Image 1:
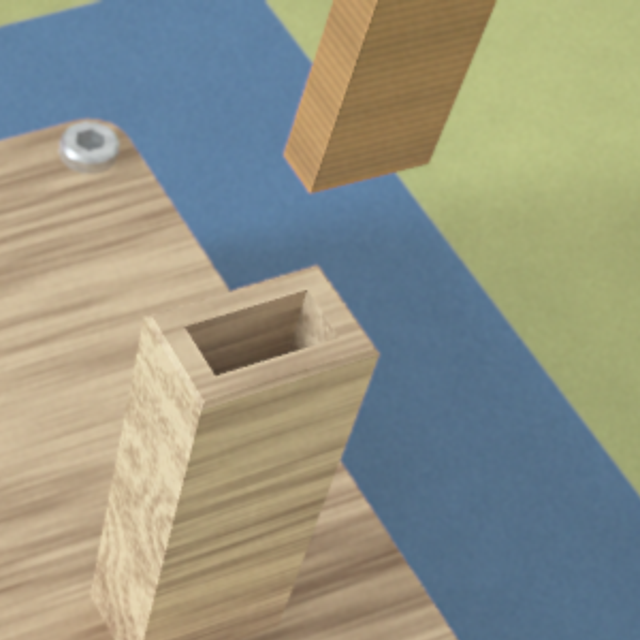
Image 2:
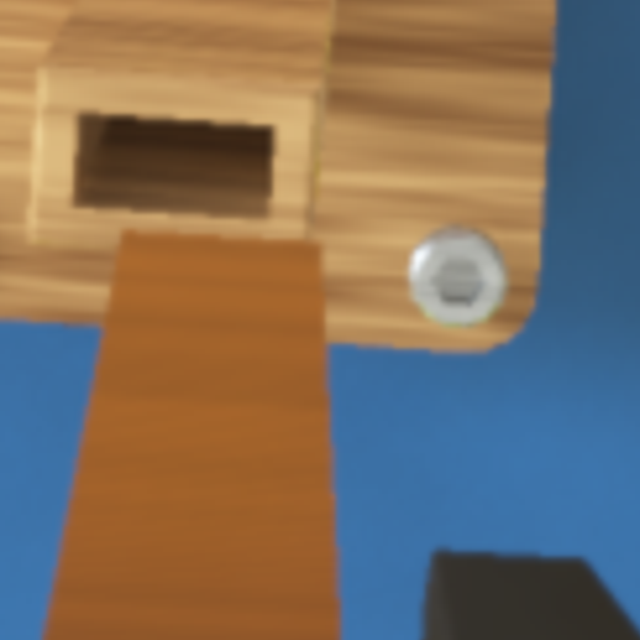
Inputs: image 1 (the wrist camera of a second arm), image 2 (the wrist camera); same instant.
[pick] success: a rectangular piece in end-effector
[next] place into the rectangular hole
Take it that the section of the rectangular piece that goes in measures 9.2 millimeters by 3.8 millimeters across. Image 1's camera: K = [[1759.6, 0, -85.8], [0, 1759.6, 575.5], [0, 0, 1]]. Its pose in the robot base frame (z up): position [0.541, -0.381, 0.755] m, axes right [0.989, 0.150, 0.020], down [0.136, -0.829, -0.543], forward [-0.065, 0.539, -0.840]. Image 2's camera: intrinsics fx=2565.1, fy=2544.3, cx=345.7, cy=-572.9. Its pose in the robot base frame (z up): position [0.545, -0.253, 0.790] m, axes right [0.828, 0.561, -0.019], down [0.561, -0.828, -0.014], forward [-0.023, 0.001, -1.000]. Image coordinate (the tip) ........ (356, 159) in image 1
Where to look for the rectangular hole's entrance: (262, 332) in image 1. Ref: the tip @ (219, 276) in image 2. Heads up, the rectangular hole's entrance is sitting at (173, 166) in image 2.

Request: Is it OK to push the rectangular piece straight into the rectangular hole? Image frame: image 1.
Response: Not yet. Swing the rectangular piece's tail end 2 degrees left, pivoting on its tip. Move the rectangular piece 3 mm left and 2 mm to the near side. Then push it straight in.
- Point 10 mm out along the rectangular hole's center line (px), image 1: (288, 238)
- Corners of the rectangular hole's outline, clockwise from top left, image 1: (184, 326), (307, 289), (340, 337), (215, 376)
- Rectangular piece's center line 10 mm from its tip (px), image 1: (399, 41)
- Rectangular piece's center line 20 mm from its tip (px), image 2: (206, 447)
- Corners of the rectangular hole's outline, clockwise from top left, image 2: (77, 111), (276, 125), (269, 221), (71, 207)
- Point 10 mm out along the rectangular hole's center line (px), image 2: (156, 222)
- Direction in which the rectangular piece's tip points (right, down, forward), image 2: [-0.03, 0.00, 1.00]
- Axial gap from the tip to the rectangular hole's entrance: 17 mm
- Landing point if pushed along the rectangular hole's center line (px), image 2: (240, 176)
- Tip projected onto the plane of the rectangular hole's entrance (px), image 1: (305, 322)
